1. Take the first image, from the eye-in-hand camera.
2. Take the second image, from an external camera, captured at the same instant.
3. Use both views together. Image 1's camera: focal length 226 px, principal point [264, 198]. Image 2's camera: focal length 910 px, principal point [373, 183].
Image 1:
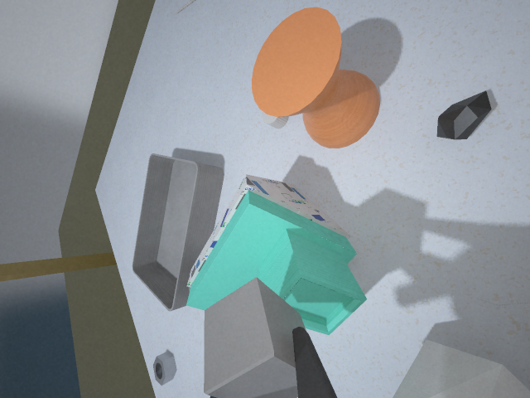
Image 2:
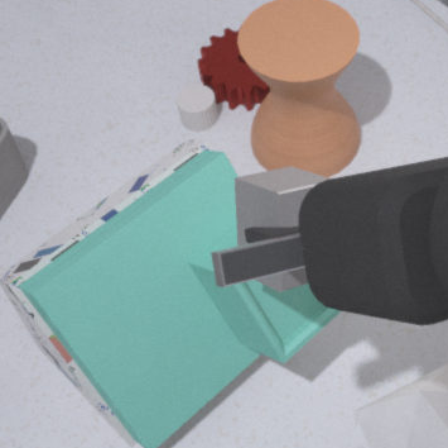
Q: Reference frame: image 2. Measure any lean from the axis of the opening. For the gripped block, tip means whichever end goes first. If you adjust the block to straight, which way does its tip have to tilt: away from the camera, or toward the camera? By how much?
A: Away from the camera, 6.6 degrees
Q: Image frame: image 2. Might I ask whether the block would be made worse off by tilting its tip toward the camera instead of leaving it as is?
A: Yes
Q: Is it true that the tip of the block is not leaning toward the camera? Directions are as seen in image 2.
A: No
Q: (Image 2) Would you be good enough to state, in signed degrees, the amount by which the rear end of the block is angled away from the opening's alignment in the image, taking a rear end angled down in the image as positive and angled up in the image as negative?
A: +4.7°
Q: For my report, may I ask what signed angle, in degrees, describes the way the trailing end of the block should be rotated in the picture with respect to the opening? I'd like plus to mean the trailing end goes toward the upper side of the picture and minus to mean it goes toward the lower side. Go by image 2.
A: +4.7°
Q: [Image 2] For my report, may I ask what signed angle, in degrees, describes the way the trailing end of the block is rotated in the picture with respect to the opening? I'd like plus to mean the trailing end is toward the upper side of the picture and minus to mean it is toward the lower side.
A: -4.7°
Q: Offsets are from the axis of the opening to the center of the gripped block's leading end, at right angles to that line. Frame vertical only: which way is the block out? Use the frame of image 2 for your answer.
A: Toward the top
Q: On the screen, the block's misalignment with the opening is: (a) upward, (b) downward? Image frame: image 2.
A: (a) upward
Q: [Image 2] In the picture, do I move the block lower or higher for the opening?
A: Move it lower in the picture.
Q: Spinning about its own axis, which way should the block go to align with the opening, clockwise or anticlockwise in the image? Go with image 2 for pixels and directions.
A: It should go anticlockwise.
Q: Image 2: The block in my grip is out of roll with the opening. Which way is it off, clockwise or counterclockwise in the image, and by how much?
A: Clockwise, by 25.7°.
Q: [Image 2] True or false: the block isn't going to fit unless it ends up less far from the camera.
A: False
